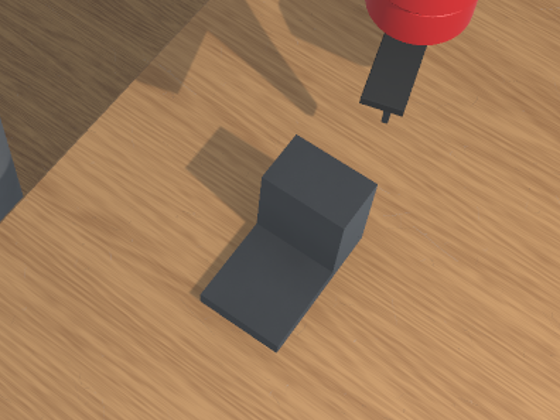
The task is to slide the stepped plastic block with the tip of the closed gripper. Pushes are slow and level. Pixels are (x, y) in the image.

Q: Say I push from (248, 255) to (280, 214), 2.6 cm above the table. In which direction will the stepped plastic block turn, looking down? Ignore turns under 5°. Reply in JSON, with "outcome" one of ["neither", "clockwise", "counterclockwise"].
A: {"outcome": "clockwise"}
